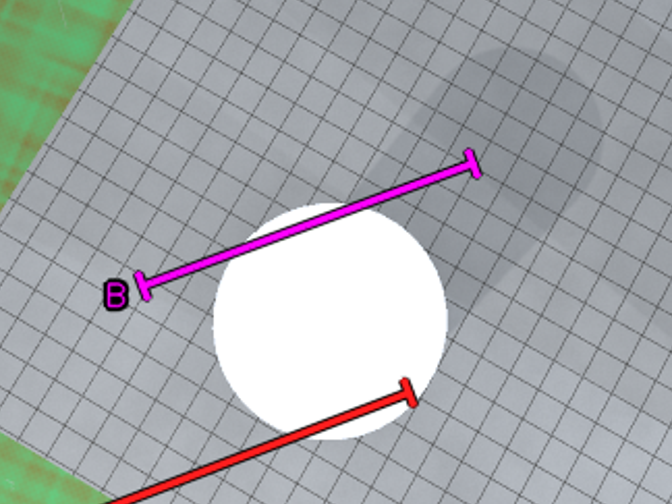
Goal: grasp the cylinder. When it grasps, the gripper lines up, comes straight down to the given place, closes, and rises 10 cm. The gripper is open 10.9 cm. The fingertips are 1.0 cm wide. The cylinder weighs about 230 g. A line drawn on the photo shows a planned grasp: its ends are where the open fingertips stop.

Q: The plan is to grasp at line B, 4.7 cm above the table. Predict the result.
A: It slips out as the fingers close.
